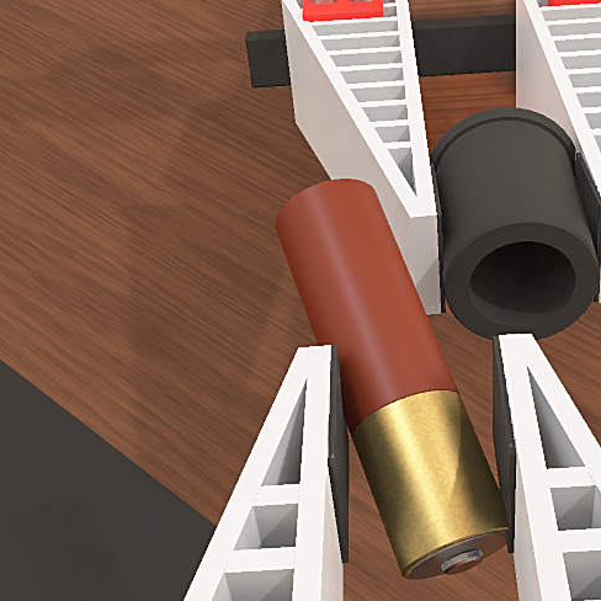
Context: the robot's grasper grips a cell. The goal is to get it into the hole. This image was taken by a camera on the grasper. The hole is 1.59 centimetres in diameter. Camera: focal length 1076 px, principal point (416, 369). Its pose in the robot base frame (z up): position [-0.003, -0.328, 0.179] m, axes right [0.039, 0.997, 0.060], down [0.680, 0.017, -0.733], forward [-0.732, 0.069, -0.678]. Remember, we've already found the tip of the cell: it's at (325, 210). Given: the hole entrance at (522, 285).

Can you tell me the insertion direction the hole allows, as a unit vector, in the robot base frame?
[-1.00, 0.00, -0.02]

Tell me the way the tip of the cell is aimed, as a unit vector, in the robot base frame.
[-0.87, -0.33, 0.36]

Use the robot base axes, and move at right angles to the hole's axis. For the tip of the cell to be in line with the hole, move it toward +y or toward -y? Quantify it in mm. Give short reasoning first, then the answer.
Move to the right ≈ 26.7 mm, along [0.00, 0.99, 0.14]
Move away from the viewer ≈ 19.5 mm, along [0.02, 0.14, -0.99]
y: 26.7 × 0.99 + 19.5 × 0.14 = 29.2 mm
Answer: 29.2 mm +y

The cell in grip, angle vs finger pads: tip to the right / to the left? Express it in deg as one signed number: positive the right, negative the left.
-17

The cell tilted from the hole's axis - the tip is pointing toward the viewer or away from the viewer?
Toward

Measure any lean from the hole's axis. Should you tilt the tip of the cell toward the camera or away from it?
away

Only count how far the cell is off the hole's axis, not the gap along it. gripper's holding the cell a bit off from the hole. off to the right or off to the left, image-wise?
to the left

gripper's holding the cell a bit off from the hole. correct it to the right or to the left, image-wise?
to the right

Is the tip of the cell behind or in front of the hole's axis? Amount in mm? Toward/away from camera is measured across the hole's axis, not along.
19.5 mm in front

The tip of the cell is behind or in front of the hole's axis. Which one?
In front

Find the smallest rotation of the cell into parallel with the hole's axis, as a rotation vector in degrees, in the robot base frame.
[0, -22, -20]

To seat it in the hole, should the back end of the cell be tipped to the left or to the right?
left

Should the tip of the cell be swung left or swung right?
It should be swung right.

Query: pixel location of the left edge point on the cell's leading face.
(274, 227)

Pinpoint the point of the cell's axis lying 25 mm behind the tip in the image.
(388, 371)

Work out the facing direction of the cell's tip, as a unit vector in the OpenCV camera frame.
[-0.35, -0.86, 0.37]

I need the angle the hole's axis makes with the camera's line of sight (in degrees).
38

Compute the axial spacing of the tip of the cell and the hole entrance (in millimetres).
5.2

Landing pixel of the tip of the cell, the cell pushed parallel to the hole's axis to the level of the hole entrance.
(326, 189)

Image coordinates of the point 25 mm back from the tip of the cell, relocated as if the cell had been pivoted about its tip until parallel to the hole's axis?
(320, 330)
